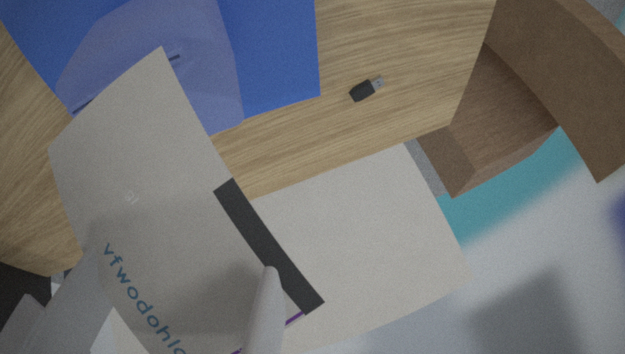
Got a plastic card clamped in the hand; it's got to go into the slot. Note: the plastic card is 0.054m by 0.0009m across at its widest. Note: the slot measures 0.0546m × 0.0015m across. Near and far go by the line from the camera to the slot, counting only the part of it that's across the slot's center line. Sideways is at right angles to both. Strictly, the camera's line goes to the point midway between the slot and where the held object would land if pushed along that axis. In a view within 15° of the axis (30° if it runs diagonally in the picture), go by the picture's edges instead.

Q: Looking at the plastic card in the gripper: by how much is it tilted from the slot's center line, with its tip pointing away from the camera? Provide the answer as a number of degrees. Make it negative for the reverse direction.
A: -0.6
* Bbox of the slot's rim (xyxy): [73, 55, 178, 114]
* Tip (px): (95, 98)
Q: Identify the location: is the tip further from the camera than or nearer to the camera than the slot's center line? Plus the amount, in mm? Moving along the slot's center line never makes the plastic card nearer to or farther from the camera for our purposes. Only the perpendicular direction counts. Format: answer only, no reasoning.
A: Nearer, 5.2 mm
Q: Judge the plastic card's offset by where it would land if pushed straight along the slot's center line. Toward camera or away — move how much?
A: 5.2 mm away from the camera.
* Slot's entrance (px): (118, 85)
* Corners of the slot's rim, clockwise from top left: (73, 111), (176, 55), (178, 58), (75, 114)
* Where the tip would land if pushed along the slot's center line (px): (107, 69)
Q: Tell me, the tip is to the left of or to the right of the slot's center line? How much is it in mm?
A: Left, 6.8 mm
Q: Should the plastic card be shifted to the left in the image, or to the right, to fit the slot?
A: It should be shifted to the right.
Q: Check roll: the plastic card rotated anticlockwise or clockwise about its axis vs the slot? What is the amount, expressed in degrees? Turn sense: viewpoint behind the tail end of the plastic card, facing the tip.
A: 0.0 degrees
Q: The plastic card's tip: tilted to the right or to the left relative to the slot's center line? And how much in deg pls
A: Left, 29.5 degrees
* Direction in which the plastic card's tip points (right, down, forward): [-0.58, -0.82, 0.01]
